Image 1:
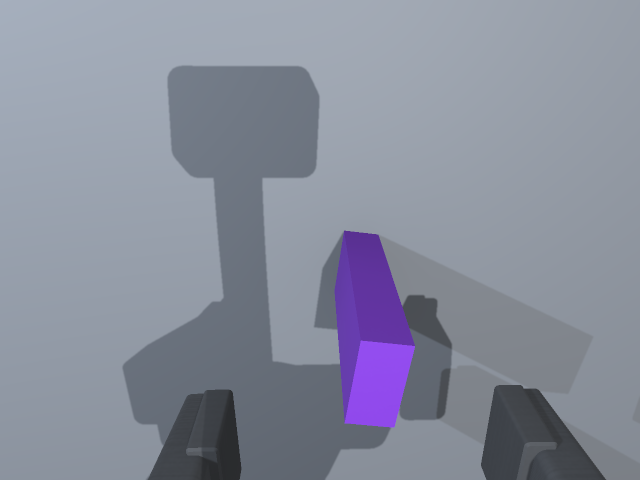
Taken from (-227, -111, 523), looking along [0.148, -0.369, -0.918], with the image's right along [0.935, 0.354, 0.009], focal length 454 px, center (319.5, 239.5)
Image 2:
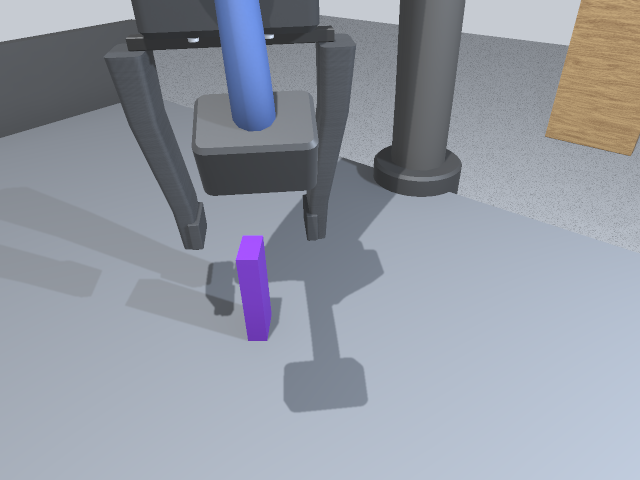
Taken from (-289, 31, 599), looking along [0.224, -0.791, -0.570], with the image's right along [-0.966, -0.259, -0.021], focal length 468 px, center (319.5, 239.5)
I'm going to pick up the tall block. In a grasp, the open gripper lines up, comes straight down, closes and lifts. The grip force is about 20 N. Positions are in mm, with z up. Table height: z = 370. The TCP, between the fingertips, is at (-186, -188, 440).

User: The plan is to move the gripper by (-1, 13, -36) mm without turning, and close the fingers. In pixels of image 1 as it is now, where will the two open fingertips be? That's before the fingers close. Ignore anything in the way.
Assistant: (264, 307) and (462, 304)

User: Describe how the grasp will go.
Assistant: It's held firmly, and lifts cleanly.
